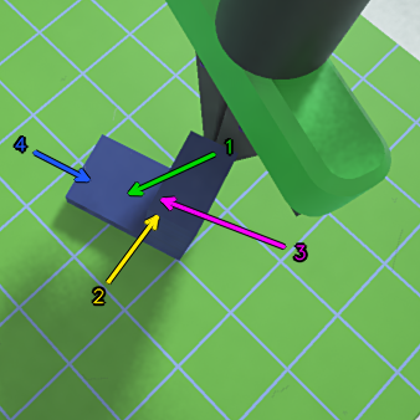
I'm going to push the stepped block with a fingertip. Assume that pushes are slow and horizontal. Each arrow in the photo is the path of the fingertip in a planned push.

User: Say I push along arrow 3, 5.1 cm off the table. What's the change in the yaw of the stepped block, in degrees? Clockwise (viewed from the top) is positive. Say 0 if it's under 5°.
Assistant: 17
